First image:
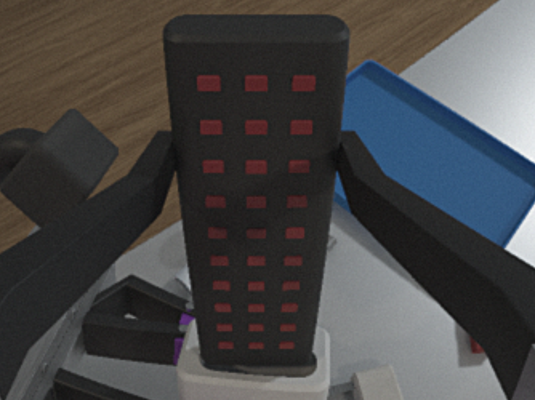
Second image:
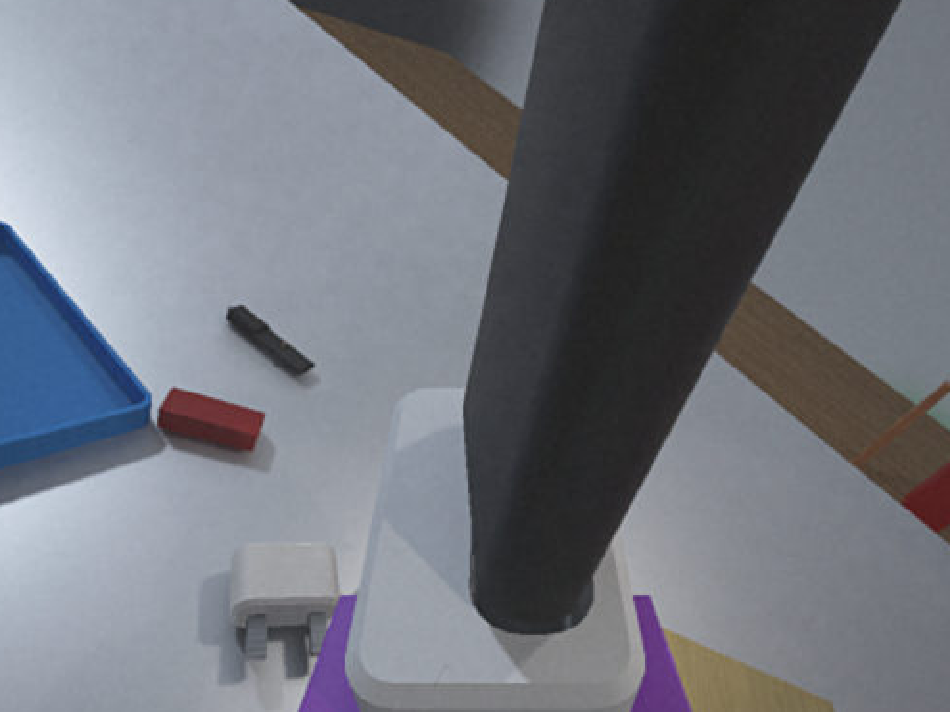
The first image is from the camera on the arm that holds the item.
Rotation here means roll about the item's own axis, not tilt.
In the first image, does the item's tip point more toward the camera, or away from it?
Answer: Away

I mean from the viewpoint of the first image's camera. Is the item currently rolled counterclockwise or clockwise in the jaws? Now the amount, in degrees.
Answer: 0°
